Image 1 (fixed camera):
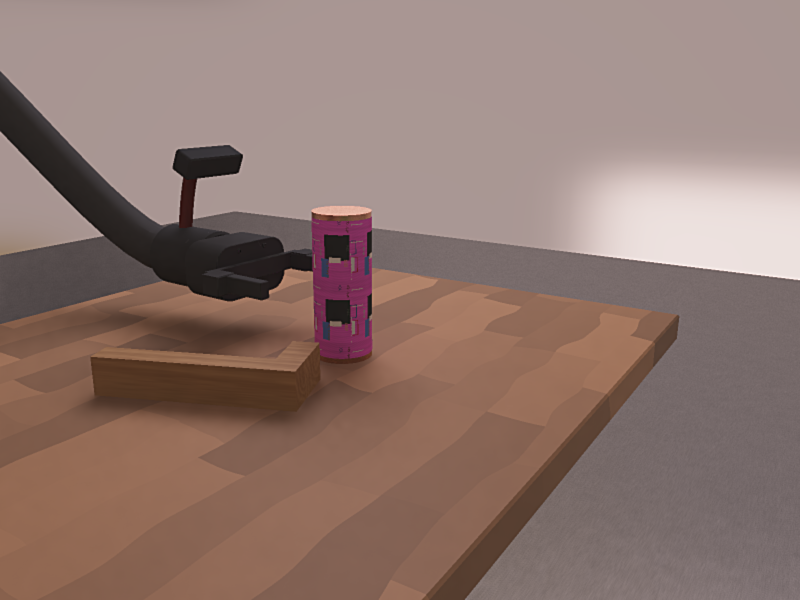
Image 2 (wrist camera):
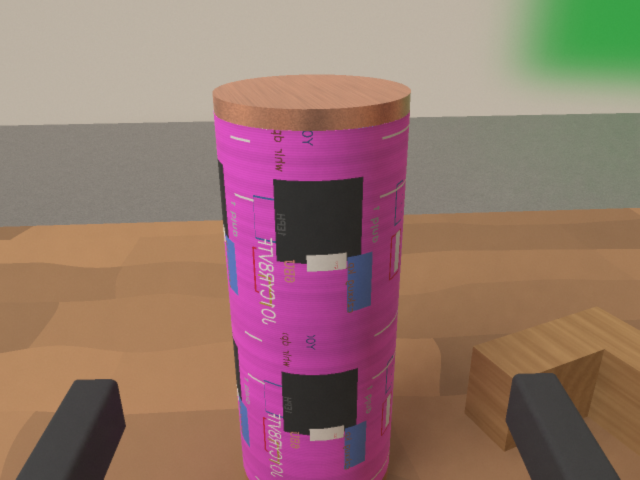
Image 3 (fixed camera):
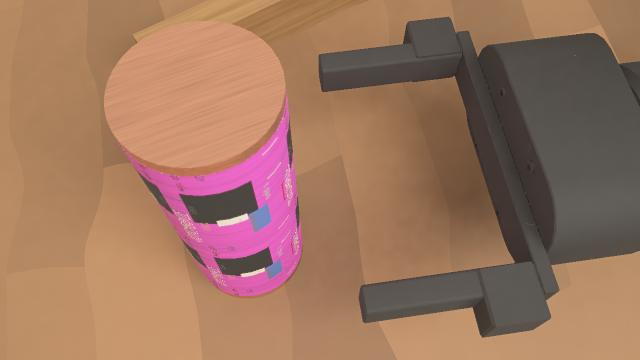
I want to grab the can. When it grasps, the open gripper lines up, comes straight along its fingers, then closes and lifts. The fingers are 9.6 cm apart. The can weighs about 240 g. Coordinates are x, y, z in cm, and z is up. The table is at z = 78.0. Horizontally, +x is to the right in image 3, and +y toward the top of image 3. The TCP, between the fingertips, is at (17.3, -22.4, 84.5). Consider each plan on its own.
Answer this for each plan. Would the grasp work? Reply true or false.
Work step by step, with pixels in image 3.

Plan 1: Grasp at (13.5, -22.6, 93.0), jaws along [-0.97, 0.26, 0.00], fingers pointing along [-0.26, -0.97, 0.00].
Open fingertips: (46, 5) and (380, 73)
Their height above the table: 15.0 cm
Way in: clear.
Between the pads: nothing. They close 0.8 cm to the side of it.
Answer: false

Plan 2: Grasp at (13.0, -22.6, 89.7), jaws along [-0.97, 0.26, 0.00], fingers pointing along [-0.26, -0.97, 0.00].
Open fingertips: (77, 79) and (355, 140)
Their height above the table: 11.7 cm
Way in: clear.
The fingers overlap it by 2.2 cm from their tips.
Width at the pads: 5.1 cm
Once gripped, the pads press on it about 15° from head-on.
Weight: about 240 g
Center of mass: (230, 189)
The pads can hold that.
Answer: true

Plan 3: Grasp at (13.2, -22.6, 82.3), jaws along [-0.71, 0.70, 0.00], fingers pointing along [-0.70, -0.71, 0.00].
Open fingertips: (177, 139) and (322, 276)
Their height above the table: 4.3 cm
Way in: clear.
The fingers overlap it by 2.1 cm from their tips.
Width at the pads: 5.0 cm
Once gripped, the pads press on it about 15° from head-on.
Weight: about 240 g
Center of mass: (230, 189)
The pads can hold that.
Answer: true

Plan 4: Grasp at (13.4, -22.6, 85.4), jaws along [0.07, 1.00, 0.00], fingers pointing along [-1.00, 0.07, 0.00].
Open fingertips: (223, 288) and (257, 73)
Their height above the table: 7.4 cm
Way in: clear.
The fingers overlap it by 2.2 cm from their tips.
Width at the pads: 5.1 cm
Once gripped, the pads press on it about 15° from head-on.
Weight: about 240 g
Center of mass: (230, 189)
The pads can hold that.
Answer: true

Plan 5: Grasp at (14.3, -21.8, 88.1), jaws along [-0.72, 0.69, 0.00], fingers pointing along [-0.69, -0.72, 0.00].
Open fingertips: (174, 43) and (358, 199)
Their height above the table: 10.1 cm
Way in: clear.
The fingers overlap it by 0.7 cm from their tips.
They meet a corner or a slope.
That's too steep for friction to hold.
Answer: false

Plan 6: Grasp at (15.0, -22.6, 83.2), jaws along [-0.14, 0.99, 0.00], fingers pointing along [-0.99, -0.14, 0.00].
Open fingertips: (275, 102) and (300, 302)
Their height above the table: 5.2 cm
Way in: clear.
The fingers overlap it by 0.4 cm from their tips.
They meet a corner or a slope.
That's too steep for friction to hold.
Answer: false

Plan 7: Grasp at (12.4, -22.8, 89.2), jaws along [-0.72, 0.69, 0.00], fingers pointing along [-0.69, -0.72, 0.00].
Open fingertips: (110, 43) and (299, 212)
Their height above the table: 11.2 cm
Way in: clear.
The fingers overlap it by 2.7 cm from their tips.
Width at the pads: 5.2 cm
Once gripped, the pads press on it head-on.
Weight: about 240 g
Center of mass: (230, 189)
The pads can hold that.
Answer: true
